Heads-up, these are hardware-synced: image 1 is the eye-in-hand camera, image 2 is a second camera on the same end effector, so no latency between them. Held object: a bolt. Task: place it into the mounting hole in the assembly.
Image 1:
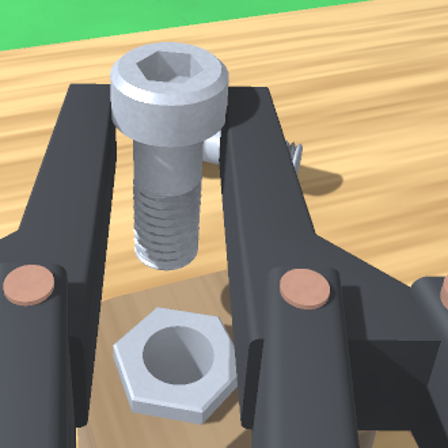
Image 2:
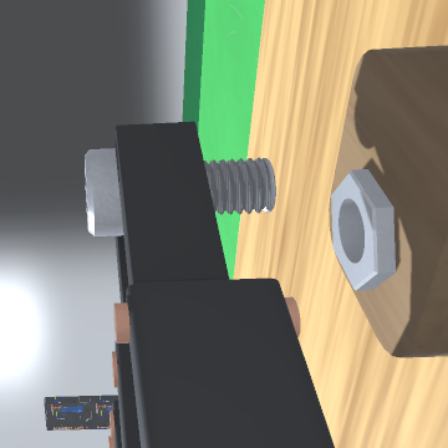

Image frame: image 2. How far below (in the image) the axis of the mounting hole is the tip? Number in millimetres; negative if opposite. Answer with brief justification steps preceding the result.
Tip at (268, 185), mounting hole at (351, 230)
Gap along the axis ≈ 10.5 mm
Pushed straight in, it lands at (329, 182)
Its miss has a component of 49.1 px toward the top of the picture
Scale that way ≈ 5.97 px/mm
Offset = 49.1 / 5.97 = 8.2 mm
Answer: -8.2
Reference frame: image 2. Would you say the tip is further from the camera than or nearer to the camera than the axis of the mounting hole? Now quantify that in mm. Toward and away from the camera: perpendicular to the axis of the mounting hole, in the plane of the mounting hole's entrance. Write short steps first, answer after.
Image 2: tip at (268, 185), mounting hole at (351, 230)
Image 1: tip at (166, 248), mounting hole at (178, 354)
Let g be the gap along the axis, d the offset away from image 2's camera, and s the offset downward in image 2
s ≈ -8.2 mm
In image 2 it looks 12.4 mm out along the axis: 0.93 g + 0.35 d + 0.01 s = 12.4
In image 1 it looks -2.4 mm across the axis (right is positive): -0.87 d - 0.5 s = -2.4
Solving: g = 10.6 mm, d = 7.5 mm
Answer: Further, 7.5 mm
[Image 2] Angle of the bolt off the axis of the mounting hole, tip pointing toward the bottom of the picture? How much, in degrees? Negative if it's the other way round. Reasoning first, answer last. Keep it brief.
Tip at (268, 185)
30 mm back along its center line: (97, 192)
If it were straight, that would be at (97, 192)
The difference has a component of 0.0 px toward the bottom of the picture
At about 5.62 px/mm, that's 0.0 / 5.62 = 0.0 mm
Its rear end leans asin(0.0 / 30) = 0° that way
Answer: 0
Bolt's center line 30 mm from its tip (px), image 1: (169, 79)
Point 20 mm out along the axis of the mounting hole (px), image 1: (181, 254)
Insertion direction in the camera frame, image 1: [-0.02, 0.85, 0.53]
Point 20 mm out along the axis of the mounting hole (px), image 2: (226, 235)
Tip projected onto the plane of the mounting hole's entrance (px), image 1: (165, 297)
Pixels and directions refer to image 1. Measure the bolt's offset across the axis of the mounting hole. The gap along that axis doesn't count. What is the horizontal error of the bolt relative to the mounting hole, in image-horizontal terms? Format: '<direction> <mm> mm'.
left 2.2 mm
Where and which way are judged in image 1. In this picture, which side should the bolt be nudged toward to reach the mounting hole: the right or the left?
It should be nudged toward the right.
